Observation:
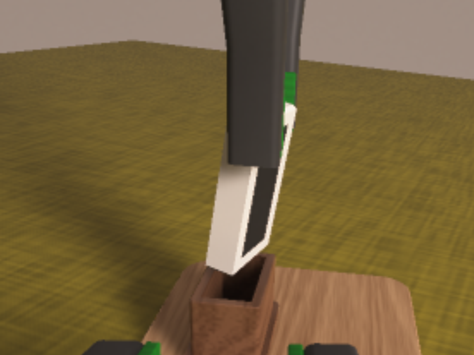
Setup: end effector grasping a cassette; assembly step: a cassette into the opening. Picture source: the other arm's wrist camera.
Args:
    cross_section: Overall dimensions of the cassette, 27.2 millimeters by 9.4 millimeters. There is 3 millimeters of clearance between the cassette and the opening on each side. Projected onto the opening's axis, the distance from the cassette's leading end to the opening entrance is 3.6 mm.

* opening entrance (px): (236, 275)
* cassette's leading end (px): (237, 256)
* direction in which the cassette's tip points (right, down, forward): [-0.21, 0.82, 0.53]
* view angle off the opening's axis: 63°
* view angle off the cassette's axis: 61°
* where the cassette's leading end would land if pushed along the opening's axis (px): (237, 266)
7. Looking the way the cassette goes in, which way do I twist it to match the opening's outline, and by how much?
Counterclockwise, 16°
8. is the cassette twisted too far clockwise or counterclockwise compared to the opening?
clockwise
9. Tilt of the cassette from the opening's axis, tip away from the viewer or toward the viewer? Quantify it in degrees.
4° away
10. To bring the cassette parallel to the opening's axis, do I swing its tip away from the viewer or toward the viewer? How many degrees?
4° toward
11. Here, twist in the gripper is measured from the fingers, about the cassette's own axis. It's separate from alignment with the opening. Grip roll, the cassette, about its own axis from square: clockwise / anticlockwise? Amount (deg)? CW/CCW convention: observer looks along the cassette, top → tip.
16° clockwise
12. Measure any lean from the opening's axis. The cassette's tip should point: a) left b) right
b
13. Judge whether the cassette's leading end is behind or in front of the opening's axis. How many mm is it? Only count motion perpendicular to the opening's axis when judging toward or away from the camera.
6.4 mm behind
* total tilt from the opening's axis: 9°
